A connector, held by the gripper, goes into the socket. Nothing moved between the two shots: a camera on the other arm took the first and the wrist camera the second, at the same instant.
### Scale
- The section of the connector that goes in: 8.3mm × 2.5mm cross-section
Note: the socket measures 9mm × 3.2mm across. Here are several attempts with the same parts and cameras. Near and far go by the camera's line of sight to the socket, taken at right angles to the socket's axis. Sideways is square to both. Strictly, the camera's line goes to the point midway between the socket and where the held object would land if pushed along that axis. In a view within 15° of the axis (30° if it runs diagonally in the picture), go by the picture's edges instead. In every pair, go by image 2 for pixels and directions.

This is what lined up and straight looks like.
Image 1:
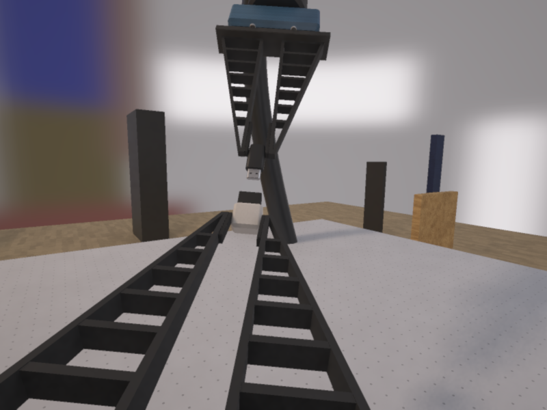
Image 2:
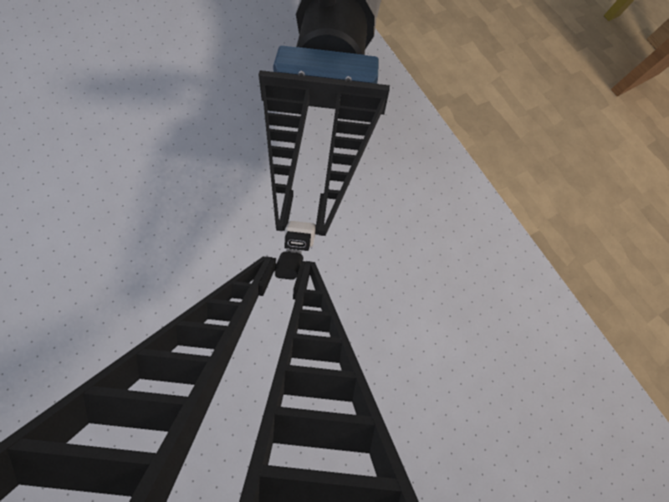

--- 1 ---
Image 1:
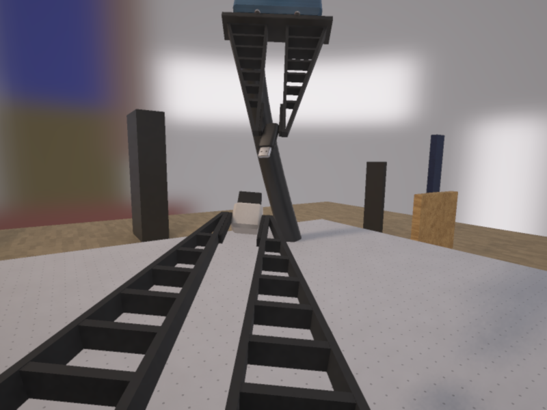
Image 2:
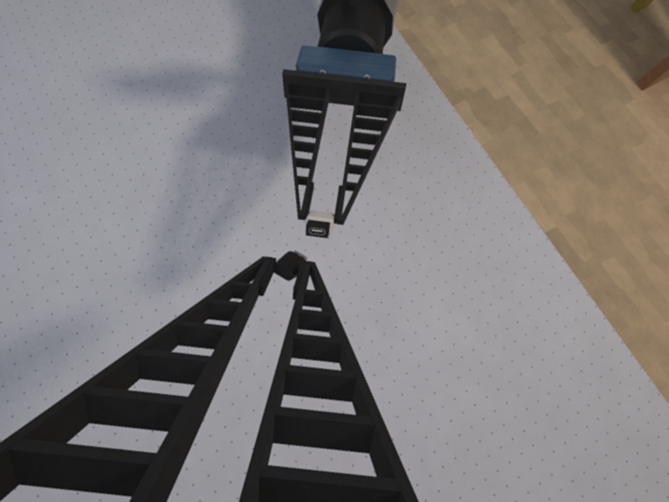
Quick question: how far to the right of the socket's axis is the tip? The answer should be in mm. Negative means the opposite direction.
-3.6

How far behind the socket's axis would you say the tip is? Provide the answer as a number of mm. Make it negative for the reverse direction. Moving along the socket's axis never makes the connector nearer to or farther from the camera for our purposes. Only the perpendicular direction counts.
3.3

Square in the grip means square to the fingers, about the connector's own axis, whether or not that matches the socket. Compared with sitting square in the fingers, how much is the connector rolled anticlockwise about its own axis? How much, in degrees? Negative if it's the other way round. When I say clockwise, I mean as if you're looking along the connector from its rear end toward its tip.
-22

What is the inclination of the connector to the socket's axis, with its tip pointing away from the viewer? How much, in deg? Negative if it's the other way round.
3

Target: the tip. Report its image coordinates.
(300, 255)

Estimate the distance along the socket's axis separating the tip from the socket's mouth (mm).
32.0

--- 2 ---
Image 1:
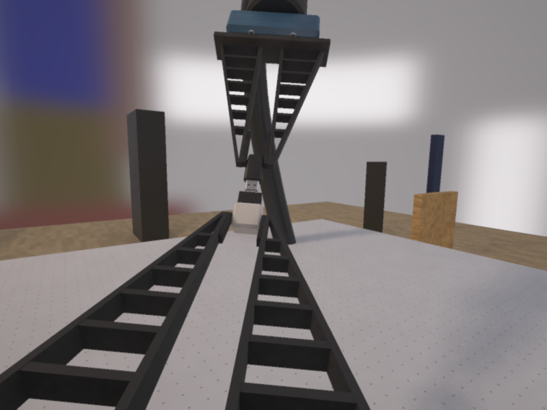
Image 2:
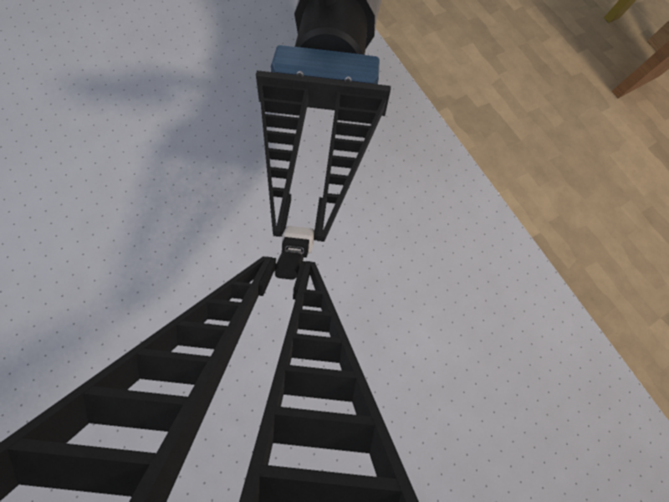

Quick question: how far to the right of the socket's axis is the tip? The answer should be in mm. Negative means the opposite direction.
0.0

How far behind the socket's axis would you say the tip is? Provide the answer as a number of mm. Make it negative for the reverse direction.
-0.1

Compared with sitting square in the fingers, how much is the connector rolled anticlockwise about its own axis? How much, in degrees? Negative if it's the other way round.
0

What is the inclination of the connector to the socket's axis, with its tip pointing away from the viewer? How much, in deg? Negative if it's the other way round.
0

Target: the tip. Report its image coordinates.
(293, 252)

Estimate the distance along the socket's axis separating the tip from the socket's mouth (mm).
3.0
